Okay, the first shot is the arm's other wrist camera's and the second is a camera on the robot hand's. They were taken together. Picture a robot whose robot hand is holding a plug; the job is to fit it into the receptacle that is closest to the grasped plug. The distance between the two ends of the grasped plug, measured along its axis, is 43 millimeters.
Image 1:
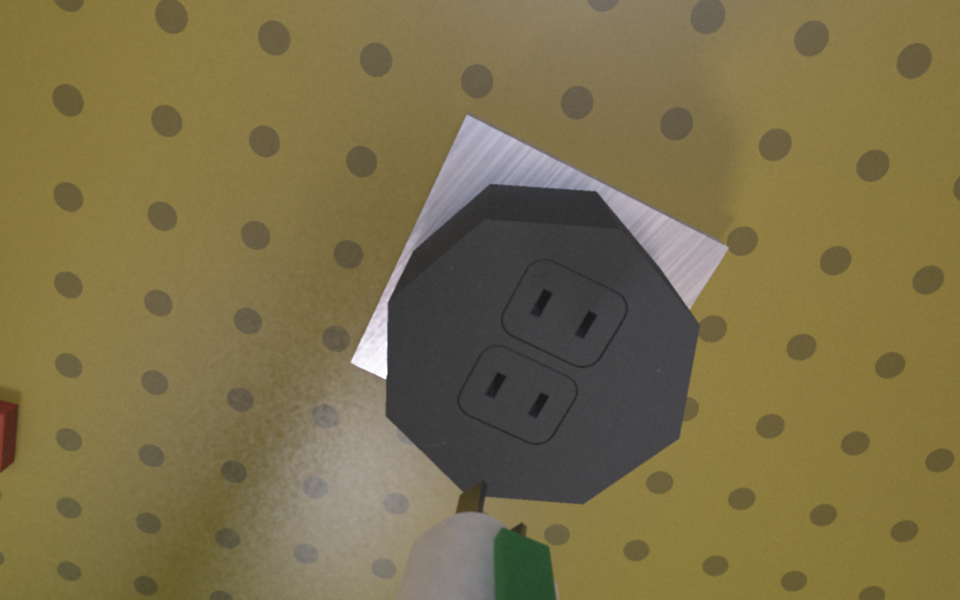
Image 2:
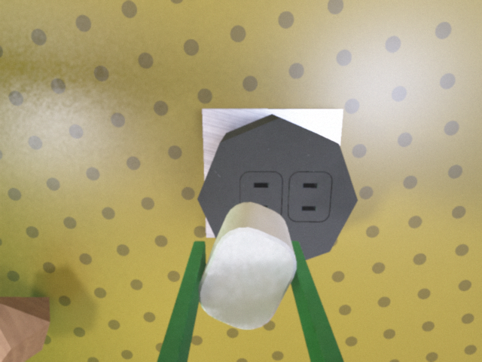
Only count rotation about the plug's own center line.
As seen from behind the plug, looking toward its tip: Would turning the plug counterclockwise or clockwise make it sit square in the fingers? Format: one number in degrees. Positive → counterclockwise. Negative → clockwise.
24
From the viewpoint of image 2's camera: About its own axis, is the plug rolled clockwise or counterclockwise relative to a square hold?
clockwise
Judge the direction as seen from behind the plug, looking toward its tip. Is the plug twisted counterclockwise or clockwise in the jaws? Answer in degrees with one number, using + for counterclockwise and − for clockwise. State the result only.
-24
